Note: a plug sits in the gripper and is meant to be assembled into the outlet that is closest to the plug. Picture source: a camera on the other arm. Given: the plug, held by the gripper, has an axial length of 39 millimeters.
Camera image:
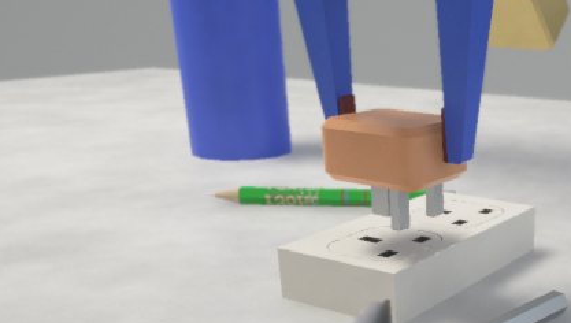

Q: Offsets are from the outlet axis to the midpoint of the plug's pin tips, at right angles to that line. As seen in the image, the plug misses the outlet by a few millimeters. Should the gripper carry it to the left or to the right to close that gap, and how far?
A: To the left, 5 mm
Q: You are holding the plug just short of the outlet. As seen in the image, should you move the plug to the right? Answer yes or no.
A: No
